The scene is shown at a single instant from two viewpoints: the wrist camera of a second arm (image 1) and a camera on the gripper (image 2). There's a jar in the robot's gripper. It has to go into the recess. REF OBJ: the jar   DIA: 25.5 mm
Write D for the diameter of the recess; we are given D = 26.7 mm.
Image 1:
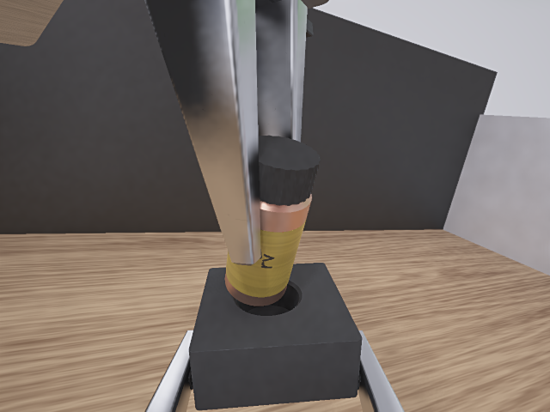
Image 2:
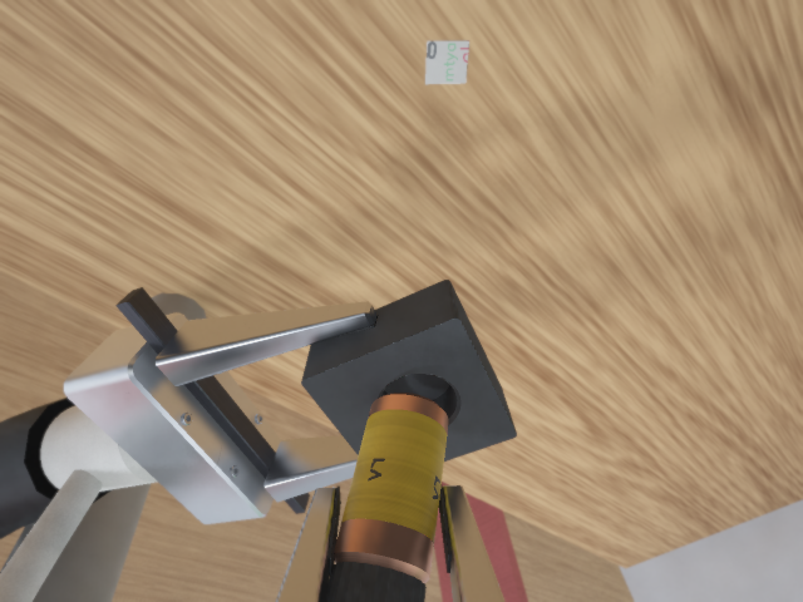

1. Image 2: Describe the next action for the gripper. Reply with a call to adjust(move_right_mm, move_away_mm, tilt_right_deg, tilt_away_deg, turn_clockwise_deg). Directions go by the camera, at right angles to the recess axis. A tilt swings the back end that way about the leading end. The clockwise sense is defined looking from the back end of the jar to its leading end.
adjust(2.9, 4.3, 13, -15, 0)
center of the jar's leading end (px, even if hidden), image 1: [255, 283]
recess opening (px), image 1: [267, 294]
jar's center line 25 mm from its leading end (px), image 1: [264, 237]
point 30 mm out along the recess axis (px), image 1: [266, 228]
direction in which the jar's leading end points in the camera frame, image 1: [-0.17, 0.82, 0.55]
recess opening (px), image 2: [418, 406]
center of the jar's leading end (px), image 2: [410, 410]
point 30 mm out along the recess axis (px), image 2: [425, 481]
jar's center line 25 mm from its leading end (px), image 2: [396, 487]
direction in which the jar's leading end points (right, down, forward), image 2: [0.18, -0.72, 0.67]
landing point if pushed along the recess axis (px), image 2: [409, 397]
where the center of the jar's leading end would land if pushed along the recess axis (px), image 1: [256, 296]
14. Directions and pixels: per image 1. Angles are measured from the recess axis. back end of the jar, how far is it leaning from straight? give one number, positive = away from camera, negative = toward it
-17.6°
